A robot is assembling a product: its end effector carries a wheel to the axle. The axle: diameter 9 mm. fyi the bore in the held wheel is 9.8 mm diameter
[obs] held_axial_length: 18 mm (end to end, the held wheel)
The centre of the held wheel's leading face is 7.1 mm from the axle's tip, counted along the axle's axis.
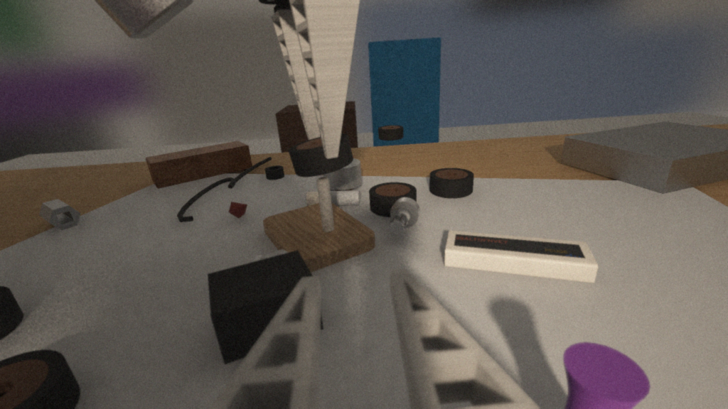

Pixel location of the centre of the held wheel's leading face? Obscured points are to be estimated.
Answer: (324, 166)

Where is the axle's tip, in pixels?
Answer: (322, 178)

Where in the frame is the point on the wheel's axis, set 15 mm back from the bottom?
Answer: (319, 146)

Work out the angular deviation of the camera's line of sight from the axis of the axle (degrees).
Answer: 72.1°

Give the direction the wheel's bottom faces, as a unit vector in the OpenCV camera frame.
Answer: [0.22, 0.90, 0.37]

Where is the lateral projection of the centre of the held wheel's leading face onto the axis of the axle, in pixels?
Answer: (321, 168)

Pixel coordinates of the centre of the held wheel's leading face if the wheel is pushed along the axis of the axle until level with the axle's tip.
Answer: (325, 176)

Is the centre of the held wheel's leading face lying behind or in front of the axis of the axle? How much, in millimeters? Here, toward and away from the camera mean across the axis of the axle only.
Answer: Hard to tell from this view: somewhere between 1.0 mm behind and 11.0 mm behind. I'd look again from closer, or from another side.

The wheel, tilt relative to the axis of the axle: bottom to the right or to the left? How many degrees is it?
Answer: right, 9.2°

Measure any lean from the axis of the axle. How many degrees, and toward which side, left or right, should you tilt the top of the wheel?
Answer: 9.2 degrees, right
